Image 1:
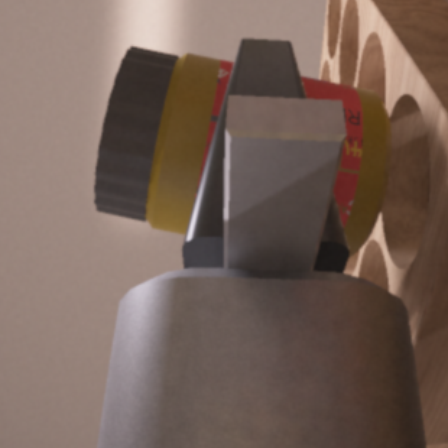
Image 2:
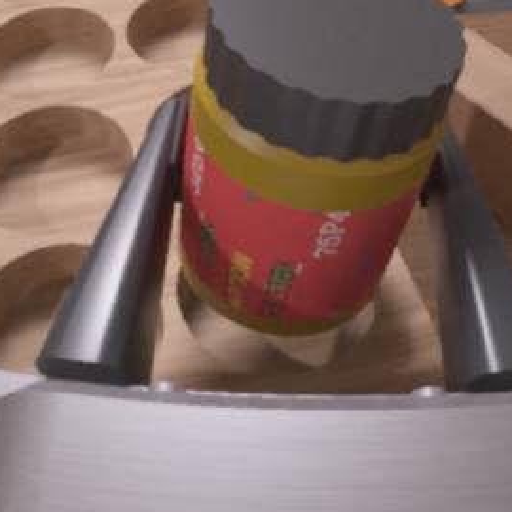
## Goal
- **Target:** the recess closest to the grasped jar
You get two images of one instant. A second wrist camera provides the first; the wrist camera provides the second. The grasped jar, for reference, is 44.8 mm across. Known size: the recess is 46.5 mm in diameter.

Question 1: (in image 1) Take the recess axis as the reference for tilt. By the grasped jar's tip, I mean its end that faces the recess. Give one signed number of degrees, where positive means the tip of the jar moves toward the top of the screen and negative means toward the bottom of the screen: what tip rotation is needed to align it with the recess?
7
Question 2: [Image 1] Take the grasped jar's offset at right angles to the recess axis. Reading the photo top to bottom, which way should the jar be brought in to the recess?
Toward the bottom
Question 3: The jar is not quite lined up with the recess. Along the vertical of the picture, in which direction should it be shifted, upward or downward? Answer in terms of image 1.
Downward
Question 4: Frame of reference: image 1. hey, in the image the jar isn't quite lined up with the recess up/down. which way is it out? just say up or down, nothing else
up
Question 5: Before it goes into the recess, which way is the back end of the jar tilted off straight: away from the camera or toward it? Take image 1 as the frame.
The back end is tilted 6° toward the camera.
